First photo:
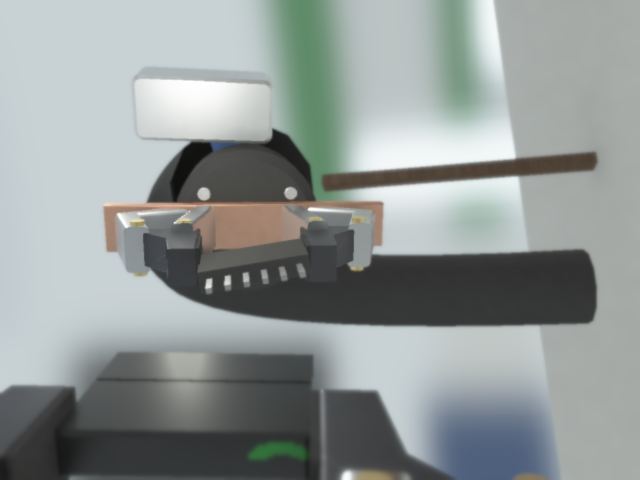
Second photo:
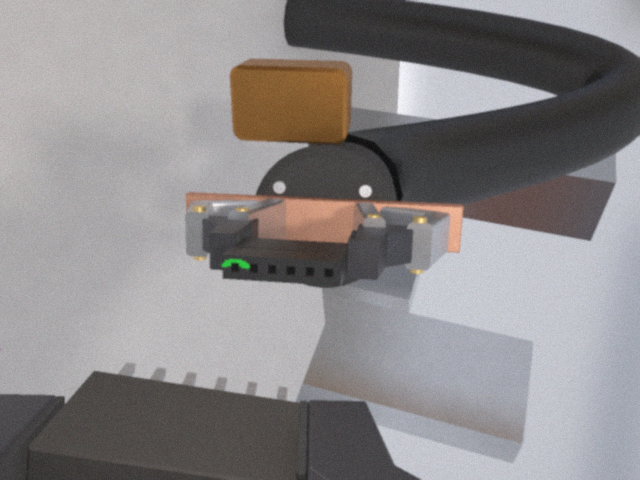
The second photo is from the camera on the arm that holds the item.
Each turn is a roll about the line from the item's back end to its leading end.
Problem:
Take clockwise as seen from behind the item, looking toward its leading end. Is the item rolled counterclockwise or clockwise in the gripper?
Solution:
Clockwise
